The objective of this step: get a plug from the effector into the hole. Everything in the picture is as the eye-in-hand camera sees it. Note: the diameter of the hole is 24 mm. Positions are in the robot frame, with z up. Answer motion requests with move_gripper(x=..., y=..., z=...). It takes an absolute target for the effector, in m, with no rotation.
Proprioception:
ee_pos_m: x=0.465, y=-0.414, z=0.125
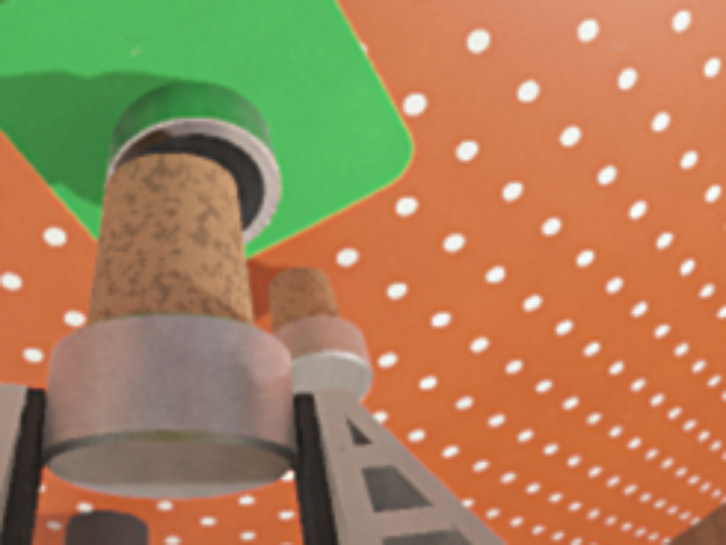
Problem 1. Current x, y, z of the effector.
x=0.465, y=-0.414, z=0.125
